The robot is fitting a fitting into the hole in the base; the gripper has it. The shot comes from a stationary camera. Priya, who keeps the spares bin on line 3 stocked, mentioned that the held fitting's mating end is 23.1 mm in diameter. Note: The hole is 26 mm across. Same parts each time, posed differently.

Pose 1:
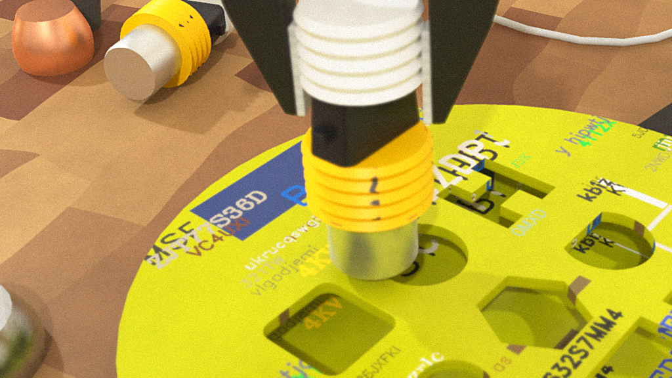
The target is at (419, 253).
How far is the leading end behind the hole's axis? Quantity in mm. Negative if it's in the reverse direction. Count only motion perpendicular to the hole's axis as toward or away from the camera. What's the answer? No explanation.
-4.7

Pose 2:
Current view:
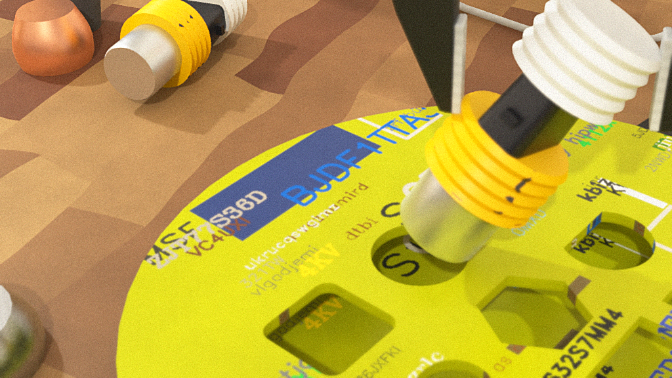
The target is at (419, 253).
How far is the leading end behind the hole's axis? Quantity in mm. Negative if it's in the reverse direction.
-0.7

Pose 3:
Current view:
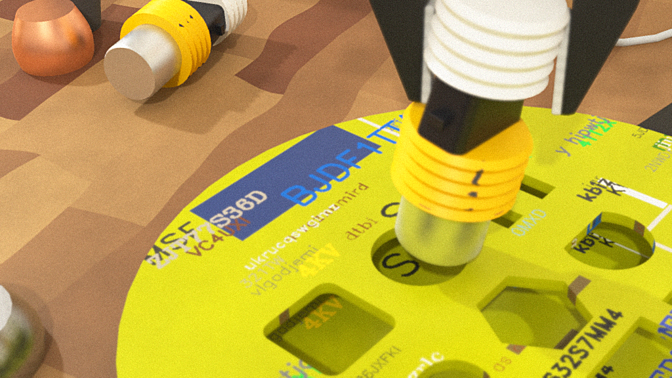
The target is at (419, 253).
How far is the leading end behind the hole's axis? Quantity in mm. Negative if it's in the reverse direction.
-1.4

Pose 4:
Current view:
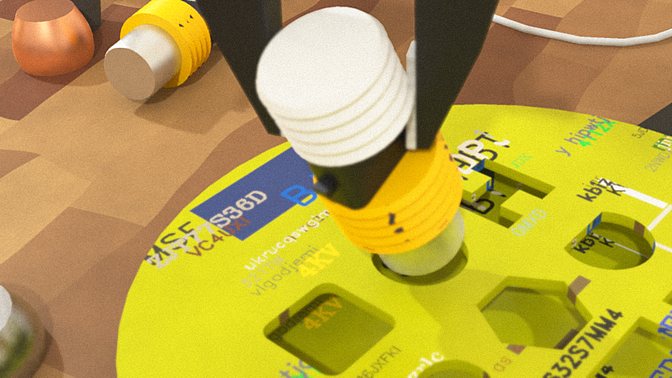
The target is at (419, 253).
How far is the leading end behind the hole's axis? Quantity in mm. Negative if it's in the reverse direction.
-6.0

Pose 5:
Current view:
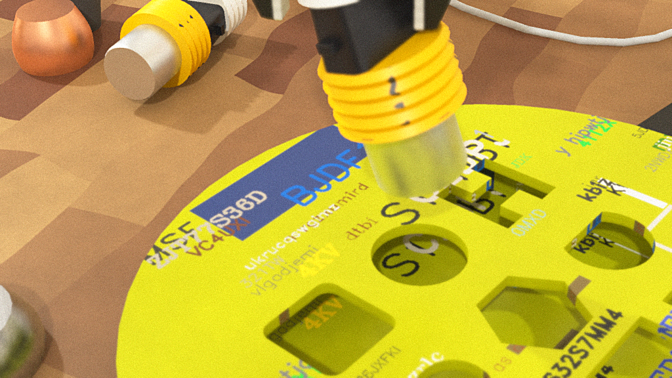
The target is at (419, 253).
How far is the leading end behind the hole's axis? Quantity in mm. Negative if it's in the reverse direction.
-2.1

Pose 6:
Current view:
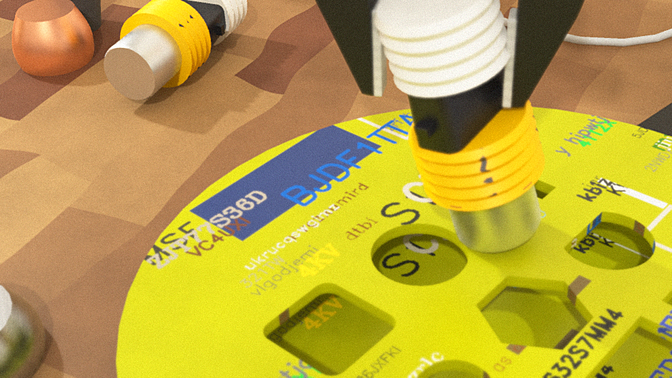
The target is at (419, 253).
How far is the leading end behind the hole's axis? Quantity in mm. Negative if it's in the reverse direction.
9.9

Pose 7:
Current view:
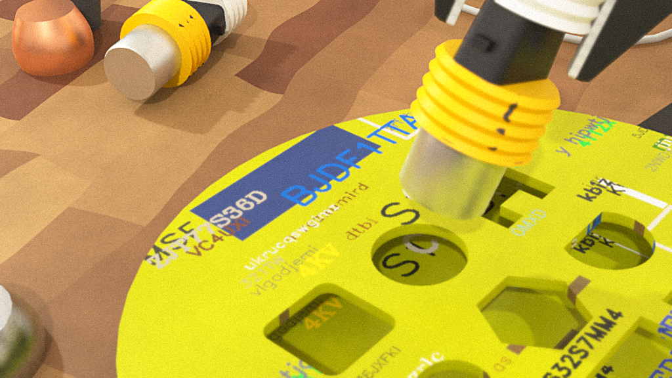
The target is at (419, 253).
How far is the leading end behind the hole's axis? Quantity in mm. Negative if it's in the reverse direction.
-3.0

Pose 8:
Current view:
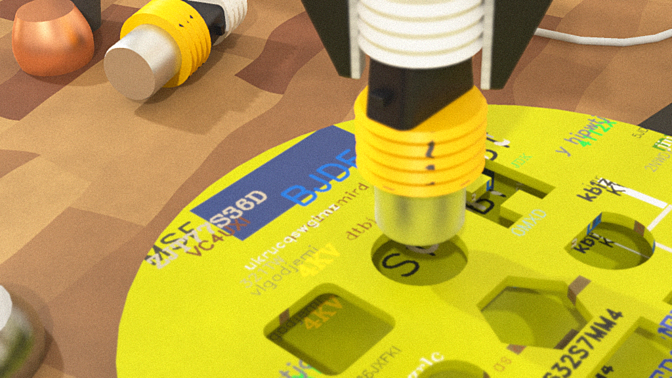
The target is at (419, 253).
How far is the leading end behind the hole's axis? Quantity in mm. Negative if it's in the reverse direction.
0.0
